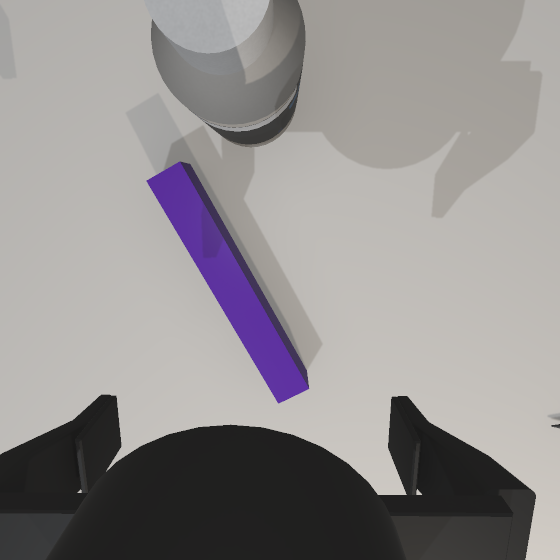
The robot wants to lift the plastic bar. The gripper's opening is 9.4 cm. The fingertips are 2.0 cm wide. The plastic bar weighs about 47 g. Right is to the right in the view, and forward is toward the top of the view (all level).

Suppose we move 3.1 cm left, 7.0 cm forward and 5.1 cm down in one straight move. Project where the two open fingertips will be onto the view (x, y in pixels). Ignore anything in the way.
(81, 209) and (297, 209)

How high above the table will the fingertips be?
3.8 cm

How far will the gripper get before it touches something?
All the way

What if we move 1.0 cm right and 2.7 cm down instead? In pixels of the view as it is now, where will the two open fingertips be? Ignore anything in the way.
(169, 384) and (396, 385)

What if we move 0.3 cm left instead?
(111, 420) and (381, 422)

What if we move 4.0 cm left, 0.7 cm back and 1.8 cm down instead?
(38, 412) and (275, 413)

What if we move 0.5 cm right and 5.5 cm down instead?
(175, 356) and (371, 357)
